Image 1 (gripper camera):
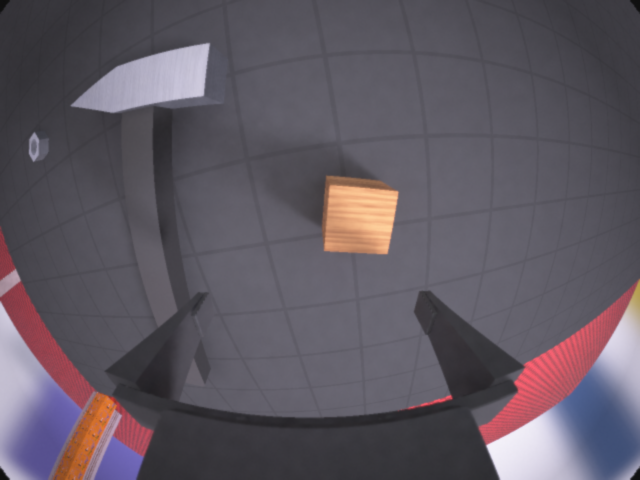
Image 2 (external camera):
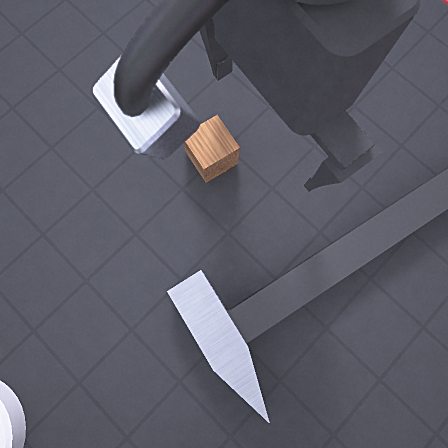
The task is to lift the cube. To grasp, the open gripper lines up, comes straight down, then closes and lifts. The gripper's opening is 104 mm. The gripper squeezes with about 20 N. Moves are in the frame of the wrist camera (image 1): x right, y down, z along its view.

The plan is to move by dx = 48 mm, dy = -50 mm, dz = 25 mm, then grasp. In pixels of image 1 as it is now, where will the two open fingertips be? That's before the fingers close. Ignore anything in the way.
(308, 209) and (466, 212)

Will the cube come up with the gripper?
Yes.

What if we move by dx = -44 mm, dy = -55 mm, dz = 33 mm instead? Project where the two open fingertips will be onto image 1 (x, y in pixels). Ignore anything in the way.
(176, 206) and (328, 201)
